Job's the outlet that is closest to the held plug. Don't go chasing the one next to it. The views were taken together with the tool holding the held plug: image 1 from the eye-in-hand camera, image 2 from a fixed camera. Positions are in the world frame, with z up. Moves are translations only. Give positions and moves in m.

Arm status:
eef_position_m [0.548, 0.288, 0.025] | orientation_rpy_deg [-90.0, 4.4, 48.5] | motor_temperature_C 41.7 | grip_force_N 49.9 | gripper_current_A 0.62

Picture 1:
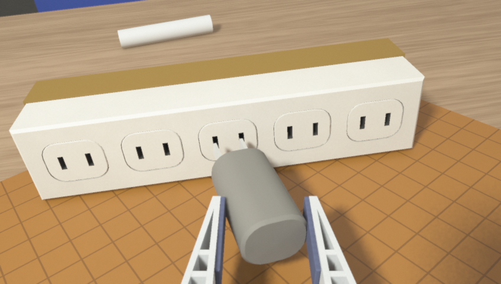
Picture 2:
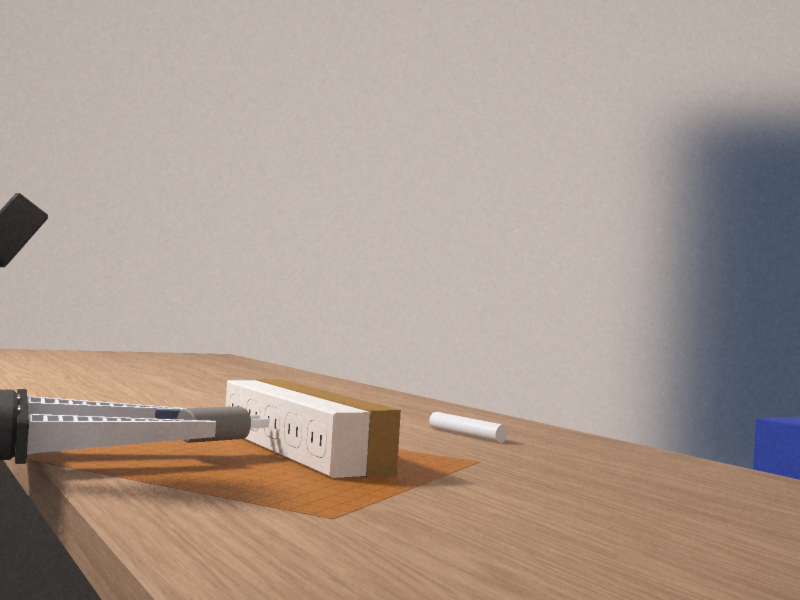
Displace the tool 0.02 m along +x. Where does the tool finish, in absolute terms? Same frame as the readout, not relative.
[0.568, 0.288, 0.025]
